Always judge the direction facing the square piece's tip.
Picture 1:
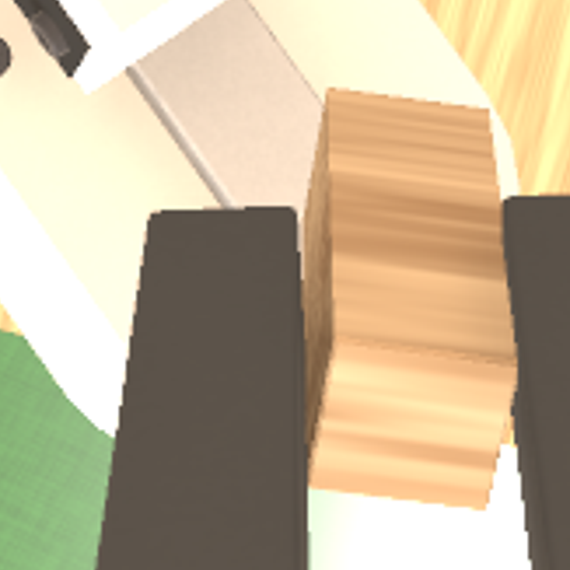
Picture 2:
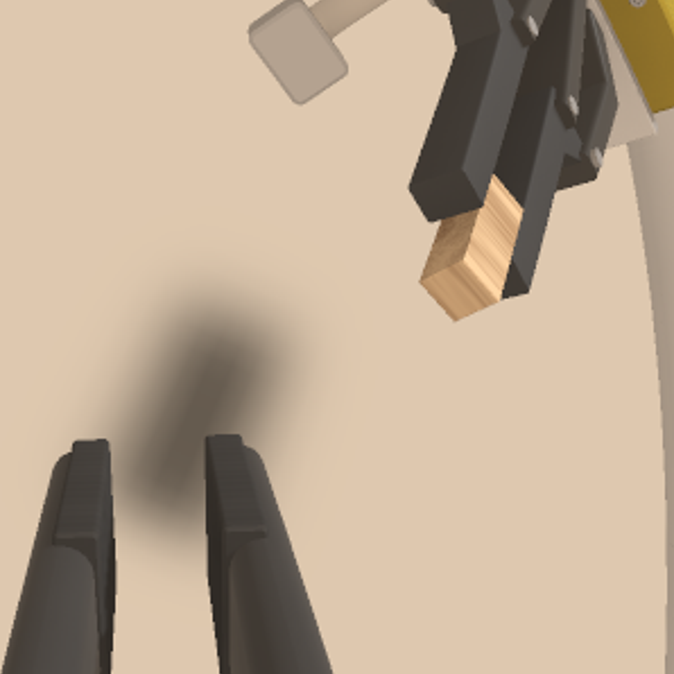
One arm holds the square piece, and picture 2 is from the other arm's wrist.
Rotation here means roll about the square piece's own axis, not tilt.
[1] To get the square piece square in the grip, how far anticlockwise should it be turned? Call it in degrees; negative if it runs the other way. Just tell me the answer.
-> -12
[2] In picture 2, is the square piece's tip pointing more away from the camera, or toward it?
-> Toward
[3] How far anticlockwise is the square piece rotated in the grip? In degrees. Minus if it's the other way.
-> 12
